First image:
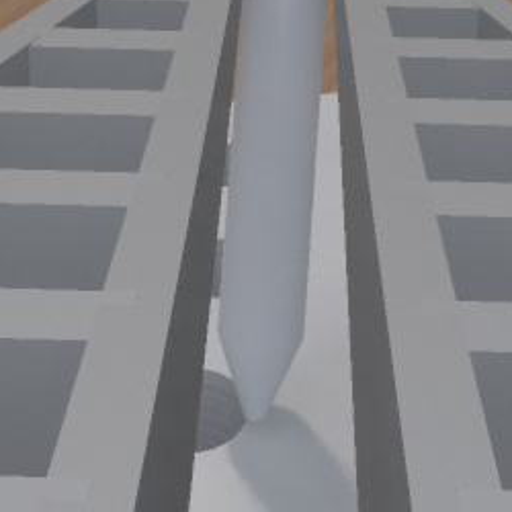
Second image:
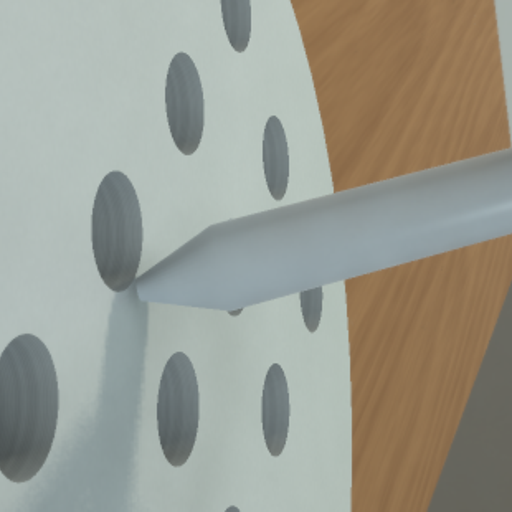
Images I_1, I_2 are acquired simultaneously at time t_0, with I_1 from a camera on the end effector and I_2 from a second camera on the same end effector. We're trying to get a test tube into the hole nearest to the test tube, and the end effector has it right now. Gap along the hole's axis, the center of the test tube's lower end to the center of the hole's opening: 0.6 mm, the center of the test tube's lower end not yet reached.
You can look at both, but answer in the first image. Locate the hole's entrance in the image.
x=191, y=408
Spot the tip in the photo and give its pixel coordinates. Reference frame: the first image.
x=254, y=415
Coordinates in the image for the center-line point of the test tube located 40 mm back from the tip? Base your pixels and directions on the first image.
x=280, y=61
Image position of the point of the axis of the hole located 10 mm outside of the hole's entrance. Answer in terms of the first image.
x=192, y=333
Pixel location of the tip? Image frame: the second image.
x=138, y=289
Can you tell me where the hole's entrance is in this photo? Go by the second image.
x=118, y=230
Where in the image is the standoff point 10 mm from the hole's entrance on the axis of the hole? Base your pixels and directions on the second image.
x=207, y=223
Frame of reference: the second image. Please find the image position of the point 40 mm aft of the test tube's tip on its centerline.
x=481, y=198
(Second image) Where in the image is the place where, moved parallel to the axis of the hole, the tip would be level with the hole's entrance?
x=133, y=290
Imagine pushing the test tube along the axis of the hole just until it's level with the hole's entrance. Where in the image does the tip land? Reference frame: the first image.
x=254, y=420
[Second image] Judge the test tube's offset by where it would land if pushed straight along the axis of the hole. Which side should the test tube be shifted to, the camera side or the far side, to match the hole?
The camera side, 4 mm.
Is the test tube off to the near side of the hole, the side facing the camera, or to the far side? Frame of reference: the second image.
far
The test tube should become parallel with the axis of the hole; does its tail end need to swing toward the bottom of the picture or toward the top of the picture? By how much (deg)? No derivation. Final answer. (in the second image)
down, 10 degrees
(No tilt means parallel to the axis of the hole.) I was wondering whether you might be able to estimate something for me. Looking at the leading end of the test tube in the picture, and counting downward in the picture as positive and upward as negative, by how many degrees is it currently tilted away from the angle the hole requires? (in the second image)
+10°
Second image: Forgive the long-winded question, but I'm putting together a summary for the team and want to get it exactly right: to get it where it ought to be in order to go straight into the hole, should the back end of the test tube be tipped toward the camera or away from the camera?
Toward
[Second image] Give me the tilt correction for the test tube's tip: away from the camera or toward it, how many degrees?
Away from the camera, 17°
